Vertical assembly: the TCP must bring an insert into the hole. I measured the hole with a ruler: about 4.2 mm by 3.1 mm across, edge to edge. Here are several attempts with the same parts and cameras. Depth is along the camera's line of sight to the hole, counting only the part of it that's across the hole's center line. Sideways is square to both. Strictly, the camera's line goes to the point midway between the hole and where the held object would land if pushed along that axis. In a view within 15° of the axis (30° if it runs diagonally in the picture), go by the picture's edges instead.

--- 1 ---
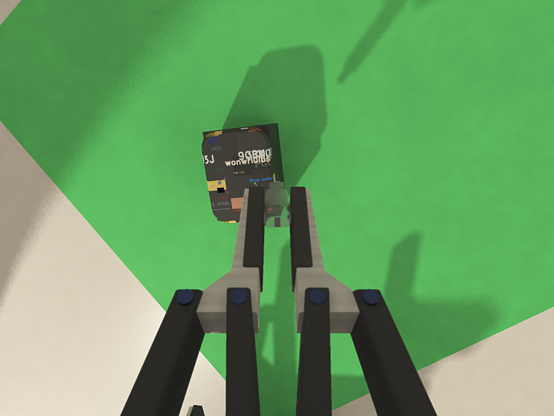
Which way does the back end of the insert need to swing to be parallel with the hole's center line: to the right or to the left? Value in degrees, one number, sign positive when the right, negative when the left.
-7

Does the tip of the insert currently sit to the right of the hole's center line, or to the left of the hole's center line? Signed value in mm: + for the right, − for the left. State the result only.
33.4

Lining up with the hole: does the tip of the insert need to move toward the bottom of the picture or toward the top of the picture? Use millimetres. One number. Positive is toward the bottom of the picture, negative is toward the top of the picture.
6.1

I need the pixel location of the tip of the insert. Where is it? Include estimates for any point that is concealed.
[276, 183]

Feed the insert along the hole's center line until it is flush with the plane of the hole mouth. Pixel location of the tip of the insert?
[278, 181]

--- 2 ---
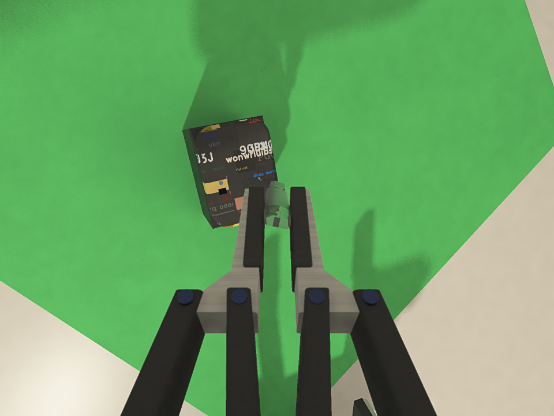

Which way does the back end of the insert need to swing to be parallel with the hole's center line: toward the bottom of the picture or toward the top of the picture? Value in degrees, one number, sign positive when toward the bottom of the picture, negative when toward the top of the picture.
-12

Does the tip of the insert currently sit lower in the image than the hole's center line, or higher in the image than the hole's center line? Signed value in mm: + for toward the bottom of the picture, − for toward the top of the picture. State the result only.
-16.7

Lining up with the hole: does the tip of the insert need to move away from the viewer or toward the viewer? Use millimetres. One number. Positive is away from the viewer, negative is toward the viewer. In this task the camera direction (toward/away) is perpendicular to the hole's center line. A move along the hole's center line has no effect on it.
-24.3

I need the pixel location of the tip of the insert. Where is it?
[276, 183]

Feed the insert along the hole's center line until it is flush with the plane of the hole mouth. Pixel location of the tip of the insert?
[276, 183]
